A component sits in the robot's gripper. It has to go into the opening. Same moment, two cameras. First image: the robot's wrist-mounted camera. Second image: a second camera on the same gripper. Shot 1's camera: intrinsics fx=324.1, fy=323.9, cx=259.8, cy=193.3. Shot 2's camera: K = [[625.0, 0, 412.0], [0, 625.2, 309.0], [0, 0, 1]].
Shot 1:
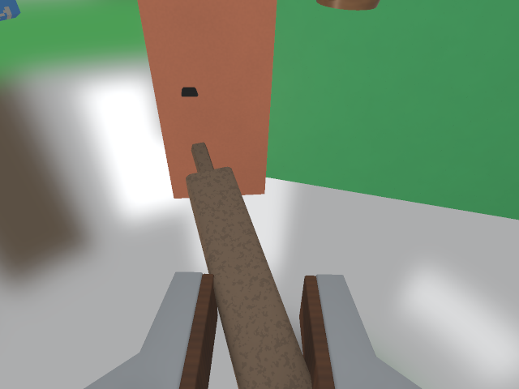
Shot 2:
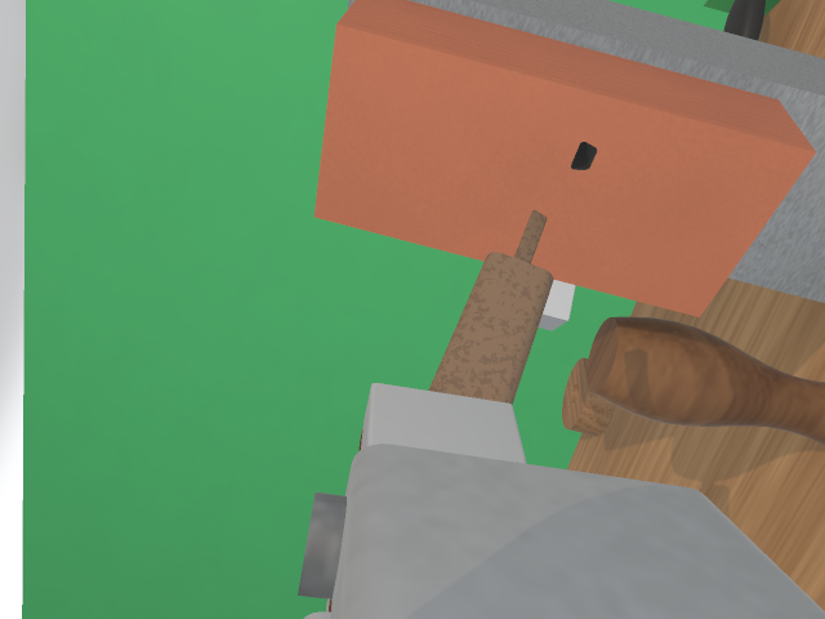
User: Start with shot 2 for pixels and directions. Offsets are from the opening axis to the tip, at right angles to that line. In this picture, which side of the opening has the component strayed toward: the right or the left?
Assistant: It has strayed toward the left.
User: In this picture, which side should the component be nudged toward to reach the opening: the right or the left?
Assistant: It should be nudged toward the right.
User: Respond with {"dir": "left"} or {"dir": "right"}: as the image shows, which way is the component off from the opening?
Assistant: {"dir": "left"}
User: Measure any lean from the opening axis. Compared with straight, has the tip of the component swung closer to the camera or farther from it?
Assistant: closer
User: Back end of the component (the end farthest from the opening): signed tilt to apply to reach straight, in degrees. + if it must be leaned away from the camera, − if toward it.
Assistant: -7.5°
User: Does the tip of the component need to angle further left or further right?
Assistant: Further left
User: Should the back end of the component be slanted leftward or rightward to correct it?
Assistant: It should be slanted rightward.
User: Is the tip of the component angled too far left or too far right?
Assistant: Too far right
